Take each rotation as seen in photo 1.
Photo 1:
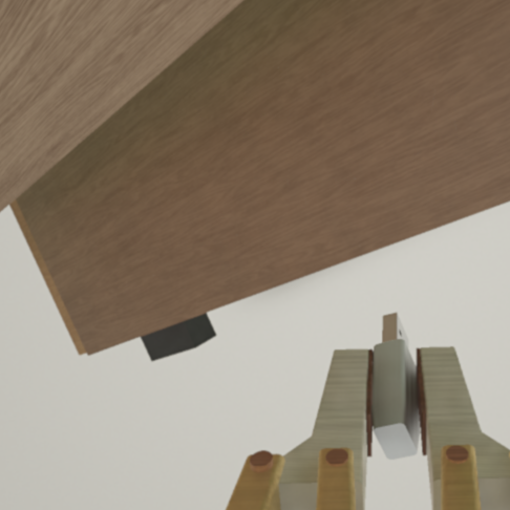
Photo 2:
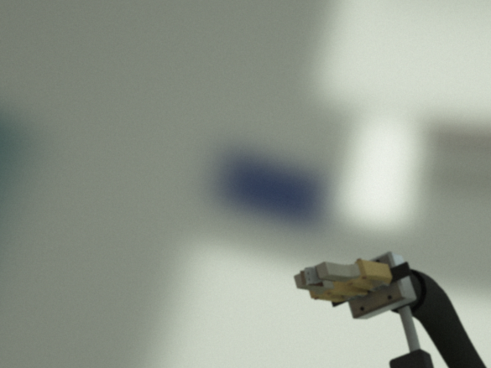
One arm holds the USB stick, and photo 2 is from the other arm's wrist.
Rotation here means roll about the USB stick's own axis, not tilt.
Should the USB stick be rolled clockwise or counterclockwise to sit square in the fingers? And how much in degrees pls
clockwise, 17°
